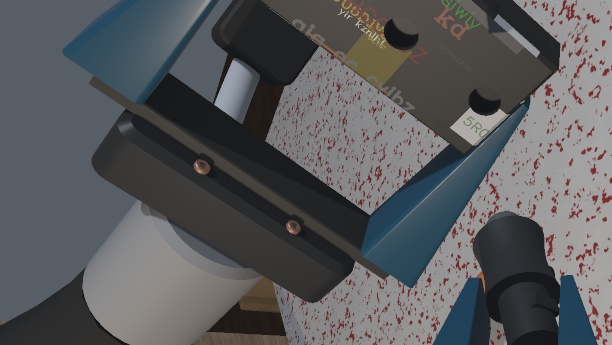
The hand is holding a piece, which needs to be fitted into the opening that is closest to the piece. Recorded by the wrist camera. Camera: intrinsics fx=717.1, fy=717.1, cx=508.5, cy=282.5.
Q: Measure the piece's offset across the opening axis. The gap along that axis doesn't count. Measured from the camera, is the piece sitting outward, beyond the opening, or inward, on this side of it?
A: Inward

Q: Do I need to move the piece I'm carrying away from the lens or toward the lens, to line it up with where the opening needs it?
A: I need to move it away from the lens.

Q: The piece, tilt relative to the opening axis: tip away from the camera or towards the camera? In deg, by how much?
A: 2° away

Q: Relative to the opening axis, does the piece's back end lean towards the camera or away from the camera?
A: Towards

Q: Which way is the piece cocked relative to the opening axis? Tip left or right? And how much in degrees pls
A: 14° left

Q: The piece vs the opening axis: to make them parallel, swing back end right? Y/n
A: No

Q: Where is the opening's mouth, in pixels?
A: x=484, y=101

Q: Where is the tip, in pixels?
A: x=503, y=225

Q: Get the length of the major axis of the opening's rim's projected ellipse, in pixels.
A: 33

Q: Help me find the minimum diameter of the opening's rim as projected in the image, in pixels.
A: 28

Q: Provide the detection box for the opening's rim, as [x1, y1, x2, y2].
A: [468, 87, 500, 115]

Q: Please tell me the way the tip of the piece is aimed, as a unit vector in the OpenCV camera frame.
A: [-0.18, -0.71, 0.68]

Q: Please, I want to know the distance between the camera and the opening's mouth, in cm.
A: 21.8 cm

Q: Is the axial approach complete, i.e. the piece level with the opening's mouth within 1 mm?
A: No

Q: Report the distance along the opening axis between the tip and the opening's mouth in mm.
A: 54.3 mm

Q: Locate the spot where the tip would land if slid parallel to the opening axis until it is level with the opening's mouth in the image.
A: x=519, y=101

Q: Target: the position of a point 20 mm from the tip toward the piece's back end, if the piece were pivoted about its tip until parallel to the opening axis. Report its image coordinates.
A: x=496, y=284
